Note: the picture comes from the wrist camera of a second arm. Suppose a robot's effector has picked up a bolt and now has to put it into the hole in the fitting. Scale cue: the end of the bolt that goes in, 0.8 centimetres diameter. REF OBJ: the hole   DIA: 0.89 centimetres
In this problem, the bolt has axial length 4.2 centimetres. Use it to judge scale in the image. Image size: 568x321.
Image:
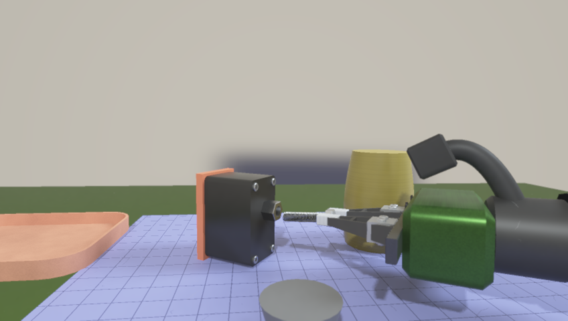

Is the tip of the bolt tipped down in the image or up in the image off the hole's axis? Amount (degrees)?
down, 6 deg

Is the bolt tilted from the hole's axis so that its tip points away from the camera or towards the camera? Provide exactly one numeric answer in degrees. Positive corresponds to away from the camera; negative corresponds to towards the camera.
0

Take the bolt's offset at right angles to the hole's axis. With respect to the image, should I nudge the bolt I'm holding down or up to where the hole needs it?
up

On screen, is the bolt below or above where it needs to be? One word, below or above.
below

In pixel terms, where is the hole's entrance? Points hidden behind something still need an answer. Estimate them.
(278, 211)

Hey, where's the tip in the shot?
(284, 216)

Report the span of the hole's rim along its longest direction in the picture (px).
11 px

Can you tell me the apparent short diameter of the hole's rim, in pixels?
5 px

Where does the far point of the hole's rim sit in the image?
(280, 211)

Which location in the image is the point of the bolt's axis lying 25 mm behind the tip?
(313, 217)

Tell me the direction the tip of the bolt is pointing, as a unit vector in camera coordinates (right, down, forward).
[-0.90, 0.05, 0.43]

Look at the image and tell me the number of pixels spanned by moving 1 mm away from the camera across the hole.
0.5

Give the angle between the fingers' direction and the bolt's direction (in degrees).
4 deg

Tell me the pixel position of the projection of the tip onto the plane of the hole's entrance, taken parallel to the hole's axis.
(278, 215)

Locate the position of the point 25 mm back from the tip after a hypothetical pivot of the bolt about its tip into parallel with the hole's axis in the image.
(312, 221)

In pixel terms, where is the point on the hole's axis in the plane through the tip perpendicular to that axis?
(284, 212)
